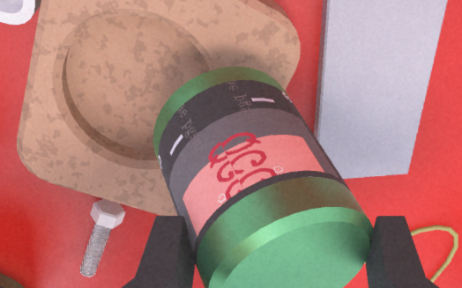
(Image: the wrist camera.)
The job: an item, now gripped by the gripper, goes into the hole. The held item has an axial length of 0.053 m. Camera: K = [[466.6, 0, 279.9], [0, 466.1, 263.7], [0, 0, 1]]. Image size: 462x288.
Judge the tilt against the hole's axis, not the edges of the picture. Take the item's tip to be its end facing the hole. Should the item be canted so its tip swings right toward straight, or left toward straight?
Right
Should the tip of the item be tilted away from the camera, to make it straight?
Yes
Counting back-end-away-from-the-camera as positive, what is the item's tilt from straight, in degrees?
11 degrees
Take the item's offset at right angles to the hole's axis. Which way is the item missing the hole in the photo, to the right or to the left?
It's missing it to the right.
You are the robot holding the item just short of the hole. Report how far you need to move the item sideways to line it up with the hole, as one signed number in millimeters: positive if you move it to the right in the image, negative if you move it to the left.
-22 mm
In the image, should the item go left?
Yes
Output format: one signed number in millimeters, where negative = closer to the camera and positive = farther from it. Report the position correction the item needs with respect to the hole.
-4
